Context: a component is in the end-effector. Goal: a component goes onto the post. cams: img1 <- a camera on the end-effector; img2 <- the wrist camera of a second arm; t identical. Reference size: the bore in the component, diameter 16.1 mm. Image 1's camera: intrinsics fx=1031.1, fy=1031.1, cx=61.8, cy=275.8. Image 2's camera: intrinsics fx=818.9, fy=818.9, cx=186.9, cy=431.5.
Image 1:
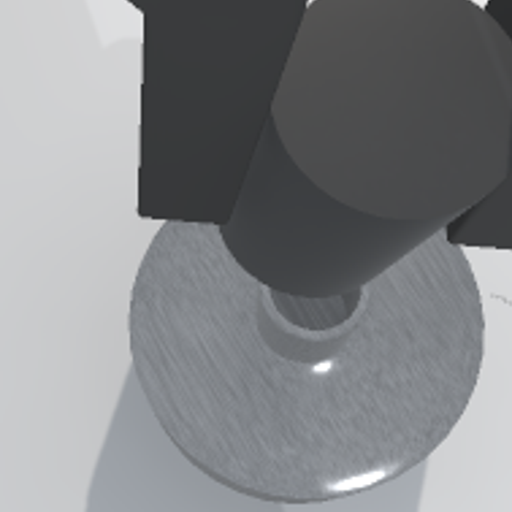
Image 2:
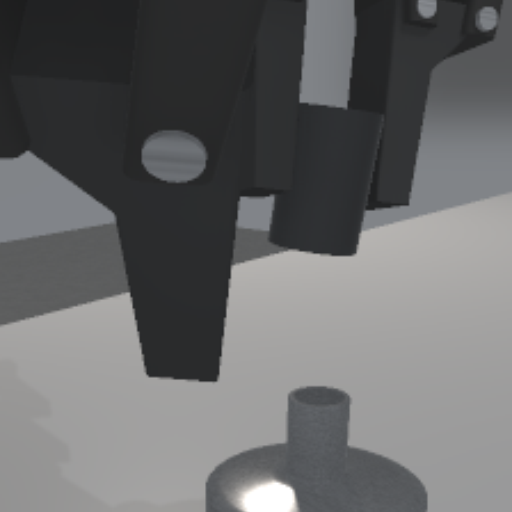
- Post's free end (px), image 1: [315, 286]
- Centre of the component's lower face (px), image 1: [309, 204]
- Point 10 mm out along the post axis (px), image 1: [322, 268]
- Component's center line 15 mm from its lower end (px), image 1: [349, 155]
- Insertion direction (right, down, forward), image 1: [0.15, 0.24, 0.96]
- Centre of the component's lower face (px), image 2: [311, 247]
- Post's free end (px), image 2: [319, 396]
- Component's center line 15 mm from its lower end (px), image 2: [324, 177]
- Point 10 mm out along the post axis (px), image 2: [321, 356]
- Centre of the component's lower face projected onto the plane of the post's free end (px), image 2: [305, 398]
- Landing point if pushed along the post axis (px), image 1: [288, 284]
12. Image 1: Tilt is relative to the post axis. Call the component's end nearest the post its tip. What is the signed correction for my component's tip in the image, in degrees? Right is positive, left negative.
9°
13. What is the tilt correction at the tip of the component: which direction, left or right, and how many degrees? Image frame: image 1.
Right, 9°
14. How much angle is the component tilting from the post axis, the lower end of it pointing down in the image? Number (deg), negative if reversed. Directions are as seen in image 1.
-1
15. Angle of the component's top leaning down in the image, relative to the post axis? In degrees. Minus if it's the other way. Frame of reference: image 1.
+1
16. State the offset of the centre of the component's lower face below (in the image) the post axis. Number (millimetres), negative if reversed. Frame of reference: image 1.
0
